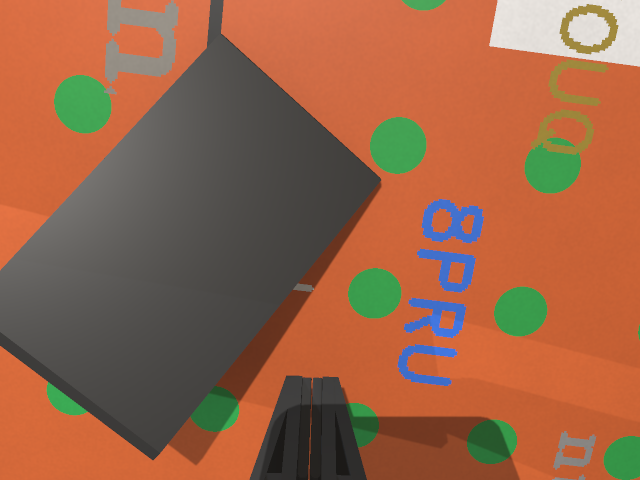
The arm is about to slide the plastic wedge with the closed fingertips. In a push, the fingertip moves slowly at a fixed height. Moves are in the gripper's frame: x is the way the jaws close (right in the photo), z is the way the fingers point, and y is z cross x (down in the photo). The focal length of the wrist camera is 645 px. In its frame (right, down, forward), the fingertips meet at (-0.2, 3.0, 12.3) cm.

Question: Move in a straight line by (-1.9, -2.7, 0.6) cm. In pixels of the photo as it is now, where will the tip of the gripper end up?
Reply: (210, 255)

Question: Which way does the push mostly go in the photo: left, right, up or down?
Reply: up

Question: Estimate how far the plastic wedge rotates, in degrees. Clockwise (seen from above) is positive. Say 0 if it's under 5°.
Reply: -26

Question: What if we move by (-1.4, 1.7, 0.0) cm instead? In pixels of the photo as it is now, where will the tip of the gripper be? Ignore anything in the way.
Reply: (238, 461)

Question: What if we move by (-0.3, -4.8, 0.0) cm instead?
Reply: (301, 156)
